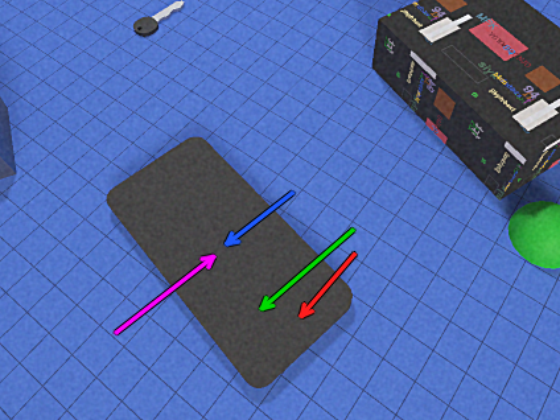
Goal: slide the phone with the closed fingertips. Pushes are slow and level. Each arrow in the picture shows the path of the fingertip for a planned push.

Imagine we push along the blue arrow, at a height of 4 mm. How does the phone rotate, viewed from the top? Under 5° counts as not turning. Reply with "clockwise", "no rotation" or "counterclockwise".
no rotation
